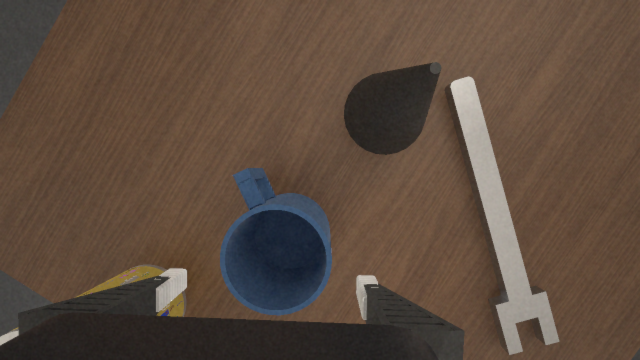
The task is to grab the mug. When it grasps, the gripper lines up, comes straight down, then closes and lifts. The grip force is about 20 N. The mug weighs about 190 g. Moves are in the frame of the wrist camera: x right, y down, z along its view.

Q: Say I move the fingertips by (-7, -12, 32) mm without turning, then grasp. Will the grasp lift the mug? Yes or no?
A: Yes
